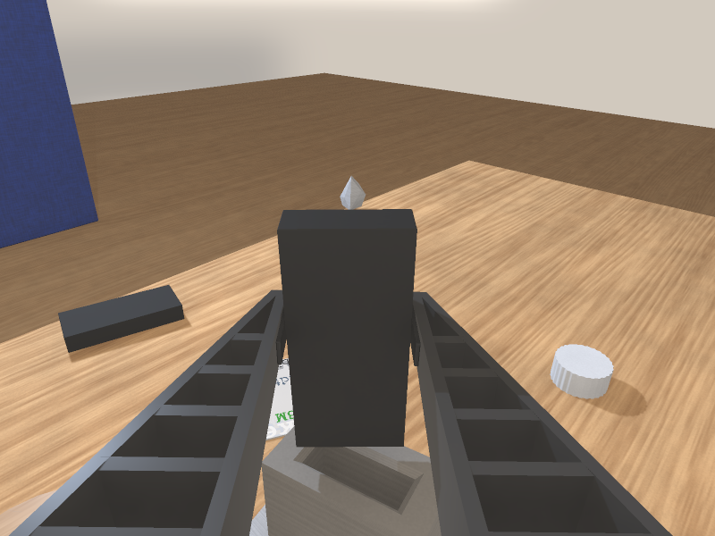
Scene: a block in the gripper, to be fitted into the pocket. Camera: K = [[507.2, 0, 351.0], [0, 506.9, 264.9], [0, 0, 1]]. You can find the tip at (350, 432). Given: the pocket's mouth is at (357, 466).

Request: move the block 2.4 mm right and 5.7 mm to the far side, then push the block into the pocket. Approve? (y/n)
No. That move goes the wrong way. Roll the block 30° clockwise, as seen from its top. Shift the block 2.4 mm right and 5.7 mm to the near side. Then slide it straight in.
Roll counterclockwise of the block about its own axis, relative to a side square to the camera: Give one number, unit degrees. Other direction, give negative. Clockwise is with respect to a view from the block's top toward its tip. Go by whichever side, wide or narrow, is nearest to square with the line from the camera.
-1
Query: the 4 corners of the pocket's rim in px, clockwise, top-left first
(323, 432), (415, 475), (398, 506), (301, 458)
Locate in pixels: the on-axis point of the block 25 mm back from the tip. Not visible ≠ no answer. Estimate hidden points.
(349, 363)
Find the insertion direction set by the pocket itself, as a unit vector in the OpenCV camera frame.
[-0.01, 0.88, 0.47]
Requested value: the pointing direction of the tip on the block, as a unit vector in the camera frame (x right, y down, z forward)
[0.01, 0.87, 0.49]
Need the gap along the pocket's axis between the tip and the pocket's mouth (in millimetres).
6.9
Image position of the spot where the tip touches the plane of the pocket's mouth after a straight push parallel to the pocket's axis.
(349, 450)
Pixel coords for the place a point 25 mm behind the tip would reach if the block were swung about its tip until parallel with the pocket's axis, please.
(351, 361)
